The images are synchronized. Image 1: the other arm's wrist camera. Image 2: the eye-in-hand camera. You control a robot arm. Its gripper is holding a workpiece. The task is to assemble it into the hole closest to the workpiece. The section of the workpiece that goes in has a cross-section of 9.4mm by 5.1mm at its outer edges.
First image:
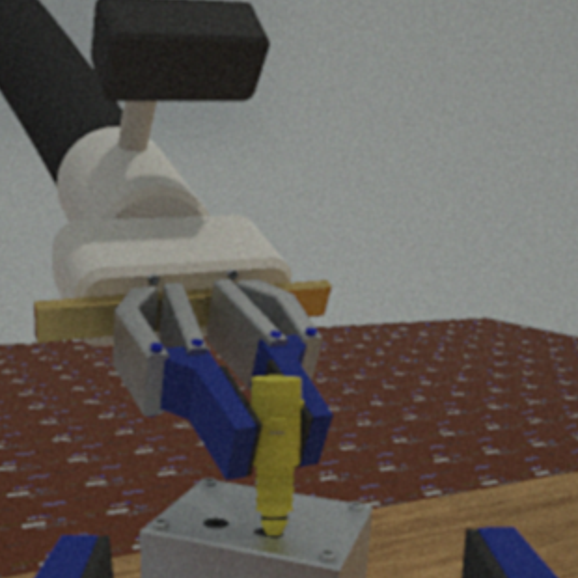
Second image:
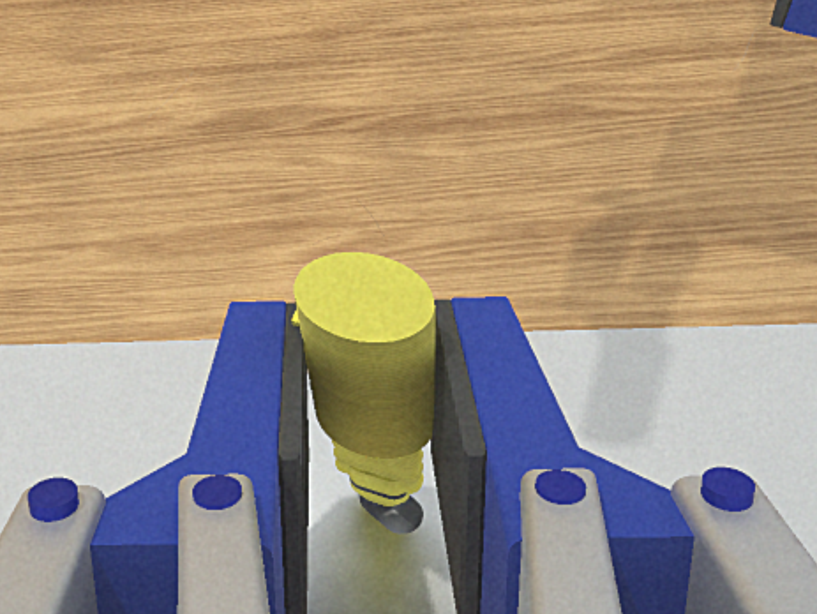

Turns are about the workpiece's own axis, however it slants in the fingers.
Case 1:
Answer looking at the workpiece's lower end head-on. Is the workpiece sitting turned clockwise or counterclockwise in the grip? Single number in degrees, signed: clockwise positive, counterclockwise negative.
-21.4

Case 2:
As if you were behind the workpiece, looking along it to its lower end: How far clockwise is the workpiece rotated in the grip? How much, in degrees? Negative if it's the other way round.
21.4

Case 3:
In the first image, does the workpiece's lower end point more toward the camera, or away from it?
Away

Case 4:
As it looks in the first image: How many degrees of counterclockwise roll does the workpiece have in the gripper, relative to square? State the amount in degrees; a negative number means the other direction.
-21.4
